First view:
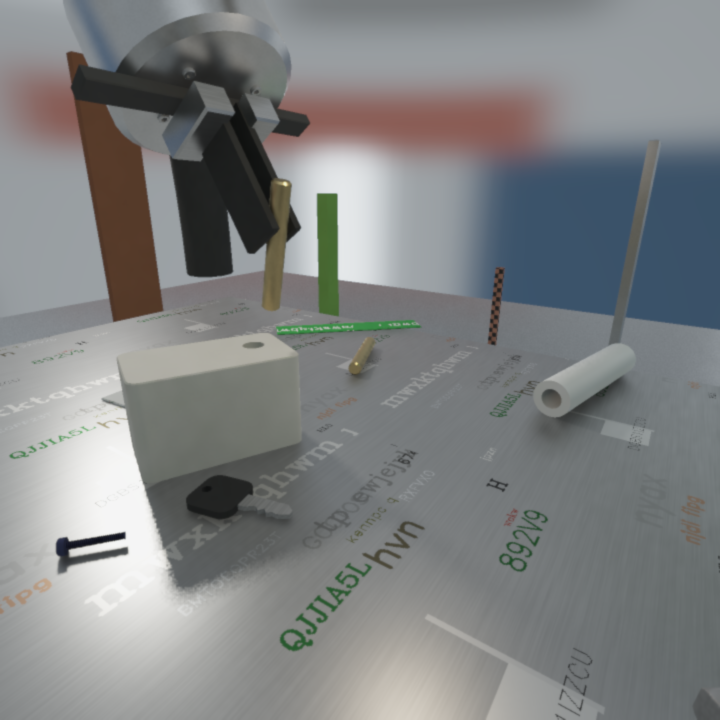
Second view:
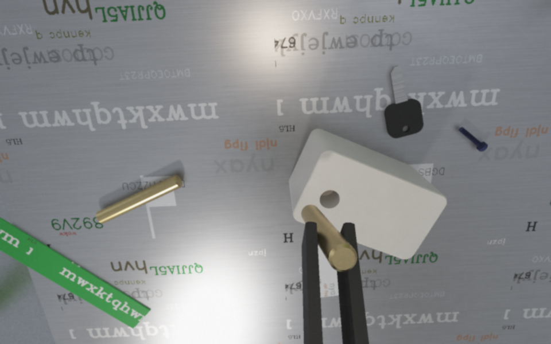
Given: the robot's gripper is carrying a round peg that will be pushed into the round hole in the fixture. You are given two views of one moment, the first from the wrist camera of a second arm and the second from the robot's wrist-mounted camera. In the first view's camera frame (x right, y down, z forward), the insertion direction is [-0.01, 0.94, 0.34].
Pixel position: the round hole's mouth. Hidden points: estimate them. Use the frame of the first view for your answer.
x=253, y=345
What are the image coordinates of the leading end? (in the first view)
x=270, y=307
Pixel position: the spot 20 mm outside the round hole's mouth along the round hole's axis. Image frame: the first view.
x=250, y=302
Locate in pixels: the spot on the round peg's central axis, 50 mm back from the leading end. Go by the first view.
x=280, y=199
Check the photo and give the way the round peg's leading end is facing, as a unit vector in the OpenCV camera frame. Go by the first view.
[-0.18, 0.84, 0.51]
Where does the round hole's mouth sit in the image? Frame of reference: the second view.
x=329, y=199
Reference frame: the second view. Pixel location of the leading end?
x=310, y=213
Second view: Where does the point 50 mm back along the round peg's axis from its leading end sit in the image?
x=337, y=250
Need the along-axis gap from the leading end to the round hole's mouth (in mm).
15.4 mm
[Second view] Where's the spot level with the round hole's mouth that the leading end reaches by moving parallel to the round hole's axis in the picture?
x=306, y=198
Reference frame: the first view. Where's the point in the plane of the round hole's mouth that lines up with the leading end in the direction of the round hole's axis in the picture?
x=272, y=339
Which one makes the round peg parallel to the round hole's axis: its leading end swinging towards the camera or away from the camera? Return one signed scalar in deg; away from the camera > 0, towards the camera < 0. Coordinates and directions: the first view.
-13
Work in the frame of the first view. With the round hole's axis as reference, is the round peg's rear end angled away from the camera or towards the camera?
towards
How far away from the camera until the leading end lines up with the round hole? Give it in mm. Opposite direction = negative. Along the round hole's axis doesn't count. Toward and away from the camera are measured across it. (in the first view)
-7.1
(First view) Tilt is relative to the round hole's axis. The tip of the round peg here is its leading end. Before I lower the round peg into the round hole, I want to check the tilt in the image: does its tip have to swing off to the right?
Yes
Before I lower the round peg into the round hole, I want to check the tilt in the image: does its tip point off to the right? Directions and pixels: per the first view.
No
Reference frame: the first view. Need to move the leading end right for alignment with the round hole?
no
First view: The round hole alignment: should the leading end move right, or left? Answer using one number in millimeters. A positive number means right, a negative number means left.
-8.9
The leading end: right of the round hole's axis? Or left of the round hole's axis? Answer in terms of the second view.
left
